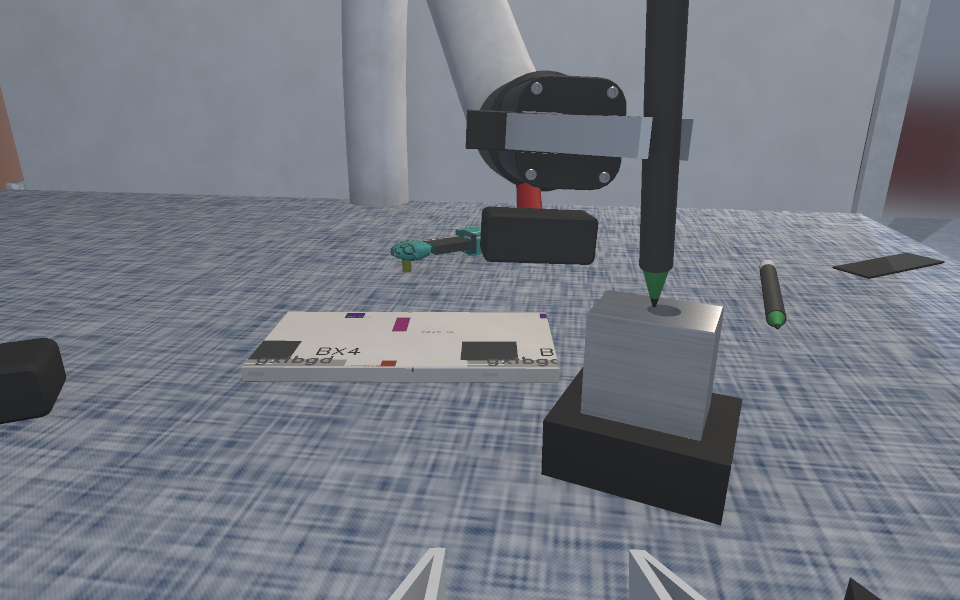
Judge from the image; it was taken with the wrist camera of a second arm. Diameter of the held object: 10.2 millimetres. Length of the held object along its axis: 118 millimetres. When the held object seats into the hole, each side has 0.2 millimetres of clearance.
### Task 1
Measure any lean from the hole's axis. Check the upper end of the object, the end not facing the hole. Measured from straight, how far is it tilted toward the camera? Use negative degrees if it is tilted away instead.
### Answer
12°
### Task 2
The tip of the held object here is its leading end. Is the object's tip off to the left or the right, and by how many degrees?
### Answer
The right, 3°
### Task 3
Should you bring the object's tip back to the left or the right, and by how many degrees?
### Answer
The left, 3°
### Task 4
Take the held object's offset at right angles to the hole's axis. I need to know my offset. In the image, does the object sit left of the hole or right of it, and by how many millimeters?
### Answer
Left of it, 3 mm
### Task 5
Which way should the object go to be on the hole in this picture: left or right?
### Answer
right
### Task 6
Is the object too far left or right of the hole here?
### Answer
left
